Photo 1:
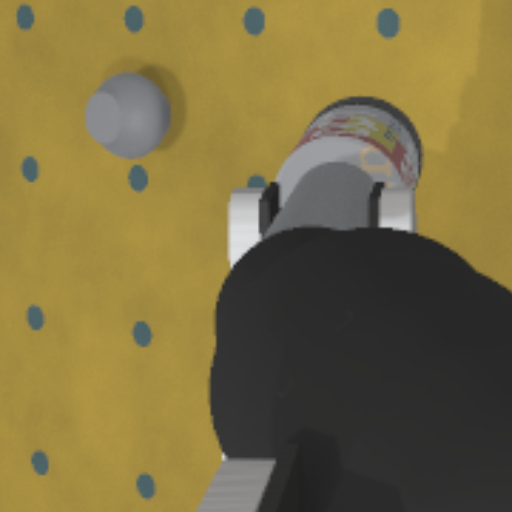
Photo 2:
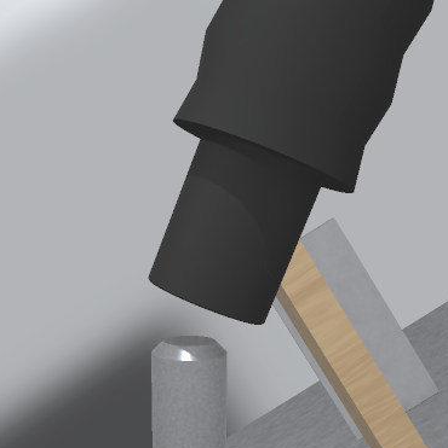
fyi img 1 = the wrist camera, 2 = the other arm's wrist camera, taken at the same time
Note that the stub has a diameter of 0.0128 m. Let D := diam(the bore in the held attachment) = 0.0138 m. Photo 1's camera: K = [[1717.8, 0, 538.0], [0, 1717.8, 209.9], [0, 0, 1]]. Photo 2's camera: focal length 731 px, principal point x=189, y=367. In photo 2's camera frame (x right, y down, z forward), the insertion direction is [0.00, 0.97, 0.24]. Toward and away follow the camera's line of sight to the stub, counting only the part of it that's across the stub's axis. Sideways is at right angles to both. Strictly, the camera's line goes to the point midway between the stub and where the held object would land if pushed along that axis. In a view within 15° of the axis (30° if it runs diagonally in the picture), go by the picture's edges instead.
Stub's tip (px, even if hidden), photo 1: x=290, y=298
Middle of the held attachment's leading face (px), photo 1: x=306, y=315
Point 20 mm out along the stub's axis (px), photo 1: x=262, y=354
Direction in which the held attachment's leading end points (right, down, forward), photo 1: [-0.36, -0.20, 0.91]
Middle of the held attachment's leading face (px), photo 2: x=205, y=301
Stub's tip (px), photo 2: x=189, y=340
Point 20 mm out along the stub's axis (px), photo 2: x=189, y=218
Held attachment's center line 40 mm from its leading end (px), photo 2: x=301, y=61
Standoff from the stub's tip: 6.6 mm
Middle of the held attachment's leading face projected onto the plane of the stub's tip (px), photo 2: x=205, y=340
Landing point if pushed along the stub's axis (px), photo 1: x=313, y=298
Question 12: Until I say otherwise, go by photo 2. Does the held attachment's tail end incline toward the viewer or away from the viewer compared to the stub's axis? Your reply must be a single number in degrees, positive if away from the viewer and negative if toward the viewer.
1
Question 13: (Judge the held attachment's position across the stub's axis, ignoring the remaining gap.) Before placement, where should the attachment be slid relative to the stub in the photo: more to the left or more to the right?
It should be slid more to the left.
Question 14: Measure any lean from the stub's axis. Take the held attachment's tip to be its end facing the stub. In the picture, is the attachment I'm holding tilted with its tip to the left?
Yes
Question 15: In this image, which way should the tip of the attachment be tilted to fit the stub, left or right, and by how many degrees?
Right, 21 degrees
